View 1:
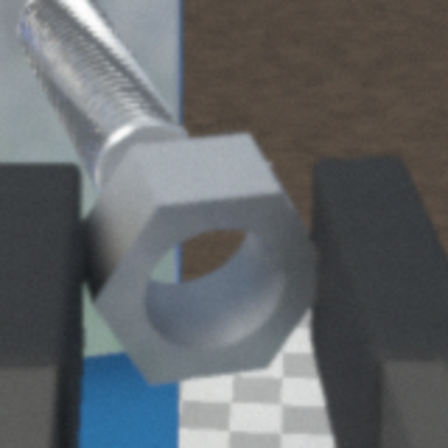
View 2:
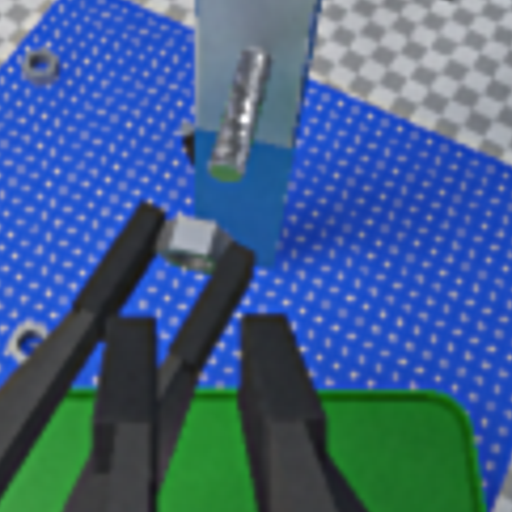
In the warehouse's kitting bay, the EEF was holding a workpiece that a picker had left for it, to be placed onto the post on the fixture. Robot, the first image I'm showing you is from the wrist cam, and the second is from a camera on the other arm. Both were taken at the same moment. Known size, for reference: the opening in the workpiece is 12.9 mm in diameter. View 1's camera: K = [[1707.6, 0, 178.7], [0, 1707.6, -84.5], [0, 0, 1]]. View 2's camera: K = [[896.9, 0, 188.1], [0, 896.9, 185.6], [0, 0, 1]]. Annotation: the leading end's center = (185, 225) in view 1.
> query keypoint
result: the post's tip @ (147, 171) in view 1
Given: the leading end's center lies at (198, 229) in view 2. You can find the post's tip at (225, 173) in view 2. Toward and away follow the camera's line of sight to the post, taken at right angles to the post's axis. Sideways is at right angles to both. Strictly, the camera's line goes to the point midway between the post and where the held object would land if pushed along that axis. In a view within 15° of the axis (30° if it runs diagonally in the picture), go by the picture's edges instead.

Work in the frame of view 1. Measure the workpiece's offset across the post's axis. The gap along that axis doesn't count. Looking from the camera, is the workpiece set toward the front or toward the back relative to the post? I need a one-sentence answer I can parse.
It is set toward the front.

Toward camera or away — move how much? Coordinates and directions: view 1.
6 mm away from the camera.

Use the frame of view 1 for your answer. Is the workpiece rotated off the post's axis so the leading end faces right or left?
Right

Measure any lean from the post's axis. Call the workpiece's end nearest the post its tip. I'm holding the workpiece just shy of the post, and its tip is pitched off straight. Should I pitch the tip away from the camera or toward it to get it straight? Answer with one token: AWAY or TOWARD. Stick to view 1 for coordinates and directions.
AWAY

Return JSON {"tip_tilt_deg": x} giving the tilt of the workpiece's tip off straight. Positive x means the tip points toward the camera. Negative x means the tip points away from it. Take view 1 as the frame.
{"tip_tilt_deg": 7}

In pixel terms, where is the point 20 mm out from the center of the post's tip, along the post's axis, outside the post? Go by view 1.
(197, 256)

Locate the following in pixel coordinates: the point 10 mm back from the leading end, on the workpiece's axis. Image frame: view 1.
(214, 288)

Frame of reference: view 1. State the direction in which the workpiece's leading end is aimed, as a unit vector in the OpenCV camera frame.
[-0.25, -0.40, 0.88]

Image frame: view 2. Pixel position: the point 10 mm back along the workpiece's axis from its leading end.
(190, 260)

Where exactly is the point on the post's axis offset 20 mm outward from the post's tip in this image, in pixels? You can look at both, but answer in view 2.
(210, 227)

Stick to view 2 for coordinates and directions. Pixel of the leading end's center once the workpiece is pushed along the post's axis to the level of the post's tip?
(217, 162)

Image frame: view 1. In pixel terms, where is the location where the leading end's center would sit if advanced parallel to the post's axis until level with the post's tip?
(123, 123)
